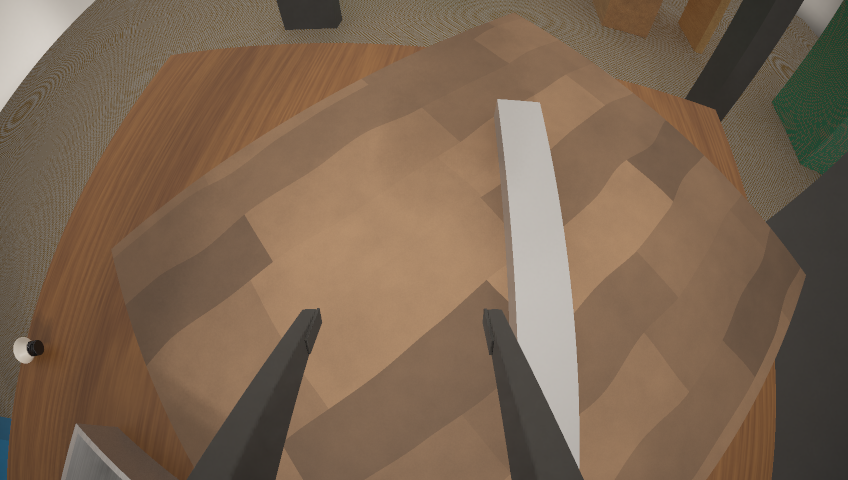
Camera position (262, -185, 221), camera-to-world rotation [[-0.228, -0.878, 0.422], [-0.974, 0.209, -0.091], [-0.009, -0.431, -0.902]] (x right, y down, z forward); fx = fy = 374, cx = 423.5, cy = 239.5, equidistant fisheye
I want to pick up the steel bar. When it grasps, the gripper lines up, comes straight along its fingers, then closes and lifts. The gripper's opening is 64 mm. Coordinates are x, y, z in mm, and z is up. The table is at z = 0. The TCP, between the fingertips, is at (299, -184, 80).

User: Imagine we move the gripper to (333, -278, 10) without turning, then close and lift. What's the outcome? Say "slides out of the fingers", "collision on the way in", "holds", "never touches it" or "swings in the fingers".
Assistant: holds

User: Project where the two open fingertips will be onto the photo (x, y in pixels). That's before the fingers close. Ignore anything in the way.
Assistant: (494, 256) and (588, 254)

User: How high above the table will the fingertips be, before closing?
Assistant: 10 mm

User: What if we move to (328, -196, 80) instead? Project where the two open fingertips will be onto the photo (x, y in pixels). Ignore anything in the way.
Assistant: (339, 245) and (490, 244)

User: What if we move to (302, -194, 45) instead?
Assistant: (360, 322) and (492, 321)

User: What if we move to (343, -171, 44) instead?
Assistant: (306, 256) and (426, 256)

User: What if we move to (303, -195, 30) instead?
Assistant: (366, 327) and (489, 326)

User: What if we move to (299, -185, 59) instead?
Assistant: (335, 325) and (478, 325)

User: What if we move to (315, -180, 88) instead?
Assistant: (303, 272) and (466, 272)

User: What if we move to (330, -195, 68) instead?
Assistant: (342, 250) and (483, 249)

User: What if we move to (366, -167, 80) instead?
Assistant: (275, 186) and (406, 182)
